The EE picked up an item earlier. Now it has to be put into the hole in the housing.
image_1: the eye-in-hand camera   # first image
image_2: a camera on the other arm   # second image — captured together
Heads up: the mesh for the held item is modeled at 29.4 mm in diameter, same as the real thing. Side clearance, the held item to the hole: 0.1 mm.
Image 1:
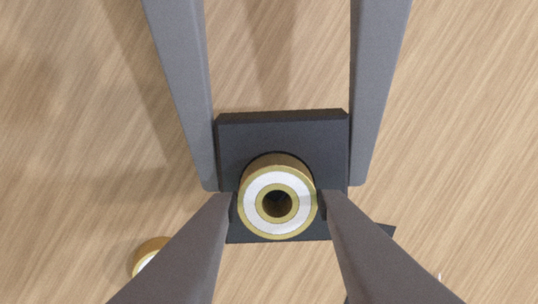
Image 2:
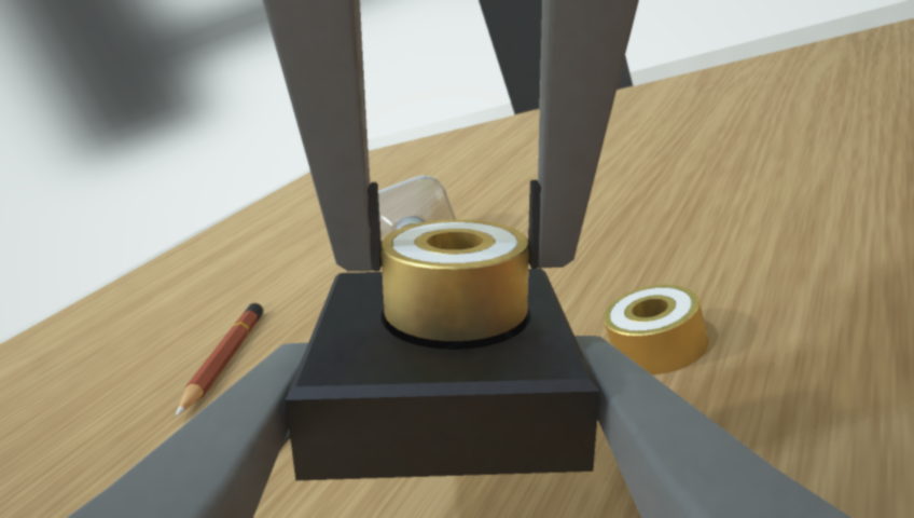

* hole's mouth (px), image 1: (276, 187)
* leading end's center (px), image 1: (276, 188)
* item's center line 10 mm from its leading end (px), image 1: (277, 198)
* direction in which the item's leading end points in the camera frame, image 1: [0.01, -0.28, 0.96]
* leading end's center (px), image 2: (455, 307)
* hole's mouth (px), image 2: (455, 313)
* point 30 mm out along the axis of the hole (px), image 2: (453, 170)
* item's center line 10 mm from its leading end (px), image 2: (455, 261)
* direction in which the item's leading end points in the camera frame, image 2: [0.01, 0.94, 0.35]
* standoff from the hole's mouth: 1.3 mm
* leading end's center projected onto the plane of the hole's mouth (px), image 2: (455, 313)
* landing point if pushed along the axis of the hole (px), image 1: (276, 187)
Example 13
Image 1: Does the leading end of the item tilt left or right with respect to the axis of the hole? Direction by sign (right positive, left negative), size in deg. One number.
0
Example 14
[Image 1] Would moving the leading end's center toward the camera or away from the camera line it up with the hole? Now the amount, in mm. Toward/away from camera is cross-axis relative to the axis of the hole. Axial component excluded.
0.0 mm
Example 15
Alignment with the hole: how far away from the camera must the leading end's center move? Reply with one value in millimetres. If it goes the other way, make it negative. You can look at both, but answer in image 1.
0.0
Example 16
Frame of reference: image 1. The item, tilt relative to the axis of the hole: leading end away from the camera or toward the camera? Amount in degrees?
0 deg
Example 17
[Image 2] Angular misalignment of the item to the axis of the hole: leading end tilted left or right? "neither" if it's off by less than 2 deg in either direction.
neither
